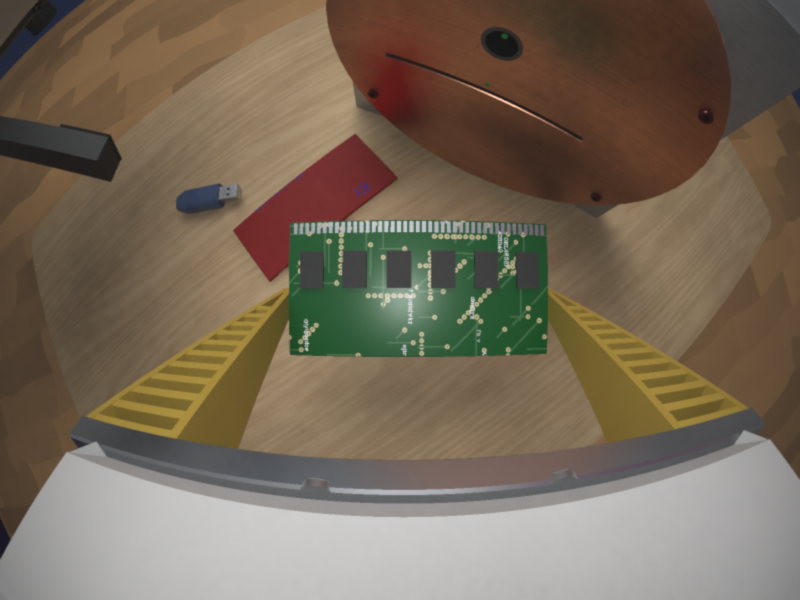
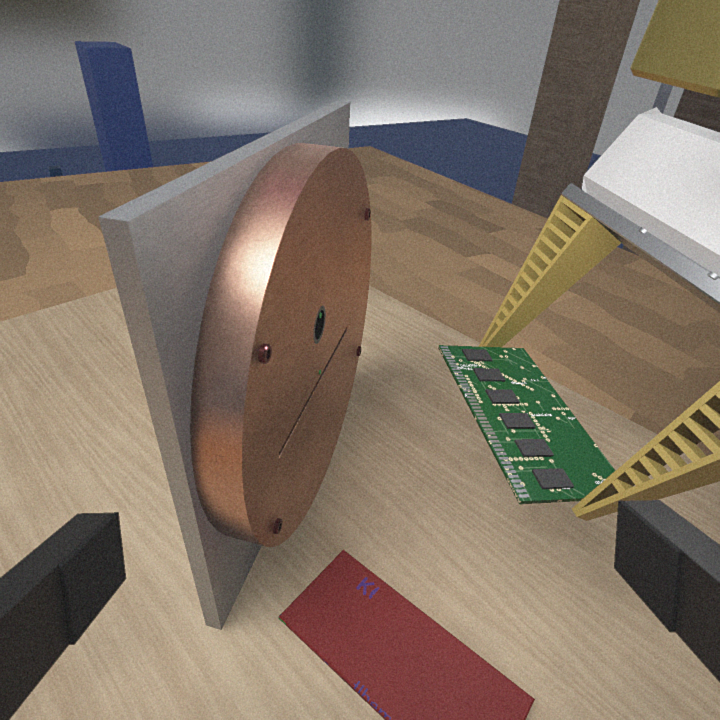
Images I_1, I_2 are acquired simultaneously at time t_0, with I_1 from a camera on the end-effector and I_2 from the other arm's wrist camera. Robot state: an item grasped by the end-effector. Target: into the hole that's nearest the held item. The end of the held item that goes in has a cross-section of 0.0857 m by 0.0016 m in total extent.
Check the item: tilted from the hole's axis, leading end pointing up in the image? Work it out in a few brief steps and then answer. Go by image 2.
Leading end at (471, 411)
30 mm back along its center line: (539, 411)
If it were straight, that would be at (551, 427)
The difference has a component of 14.2 px up in the image
At about 2.57 px/mm, that's 14.2 / 2.57 = 5.5 mm
Its rear end leans asin(5.5 / 30) = 11° that way, so its leading end points down in the image
=> No

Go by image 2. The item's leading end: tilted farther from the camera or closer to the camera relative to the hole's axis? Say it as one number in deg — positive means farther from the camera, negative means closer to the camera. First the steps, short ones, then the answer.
If it were straight, the item would be seen about 94° from end-on
It's seen about 117° from end-on
Its rear end leans 117 - 94 = 23° farther from the camera, so its leading end points closer to the camera
=> -23

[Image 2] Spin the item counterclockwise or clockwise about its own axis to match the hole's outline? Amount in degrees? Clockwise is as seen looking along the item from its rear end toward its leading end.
0°
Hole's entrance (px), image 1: (484, 90)
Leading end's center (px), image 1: (420, 220)
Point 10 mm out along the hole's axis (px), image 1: (476, 107)
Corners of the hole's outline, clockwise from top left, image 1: (388, 53), (580, 137), (578, 139), (388, 57)
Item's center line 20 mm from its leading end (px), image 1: (420, 282)
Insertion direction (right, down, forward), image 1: [0.42, -0.90, 0.10]
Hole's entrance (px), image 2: (319, 380)
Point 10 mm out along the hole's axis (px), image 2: (342, 385)
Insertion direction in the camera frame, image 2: [-0.97, -0.19, 0.17]
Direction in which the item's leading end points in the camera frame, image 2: [-0.97, -0.03, -0.25]
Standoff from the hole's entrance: 62.0 mm
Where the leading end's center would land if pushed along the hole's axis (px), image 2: (319, 379)
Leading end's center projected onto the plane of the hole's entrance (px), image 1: (484, 90)
